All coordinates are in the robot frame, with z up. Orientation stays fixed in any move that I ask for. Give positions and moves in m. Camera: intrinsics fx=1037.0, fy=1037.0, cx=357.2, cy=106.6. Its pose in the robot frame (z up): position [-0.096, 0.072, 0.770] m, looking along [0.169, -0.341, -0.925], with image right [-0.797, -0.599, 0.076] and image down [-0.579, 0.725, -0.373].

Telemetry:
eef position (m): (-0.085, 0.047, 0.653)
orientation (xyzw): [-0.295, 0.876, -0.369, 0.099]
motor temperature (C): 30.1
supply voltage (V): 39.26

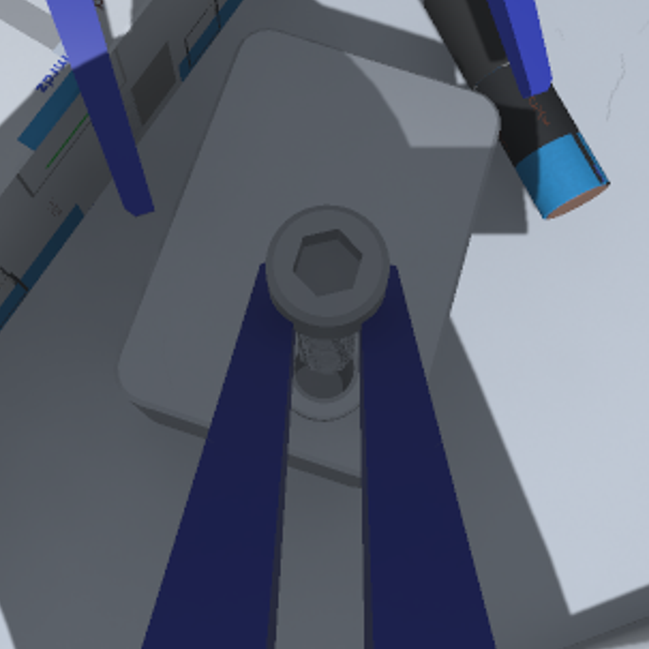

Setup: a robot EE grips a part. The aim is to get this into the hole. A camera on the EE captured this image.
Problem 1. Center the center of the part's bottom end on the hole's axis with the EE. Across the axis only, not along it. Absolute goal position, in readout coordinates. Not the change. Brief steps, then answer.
Now at (-0.085, 0.047, 0.653)
Move by (-0.001, 0.001, 0.000)
x: -0.085 - 0.001 = -0.086
y: 0.047 + 0.001 = 0.048
z: 0.653 + 0.000 = 0.653
So: (-0.086, 0.048, 0.653)
